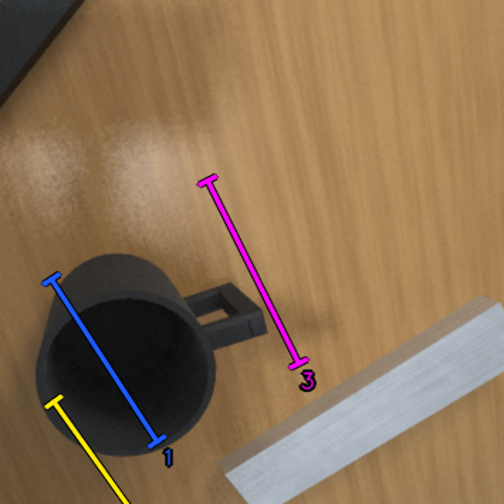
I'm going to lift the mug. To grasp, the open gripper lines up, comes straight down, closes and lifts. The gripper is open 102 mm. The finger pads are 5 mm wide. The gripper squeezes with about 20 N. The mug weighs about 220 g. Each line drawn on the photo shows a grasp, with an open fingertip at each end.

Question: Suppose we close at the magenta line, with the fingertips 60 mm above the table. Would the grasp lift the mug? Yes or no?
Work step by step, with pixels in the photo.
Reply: Open fingertips: (207, 180) and (298, 363)
Way in: clear.
Between the pads: nothing. They close 4 mm to the side of it.
Answer: No
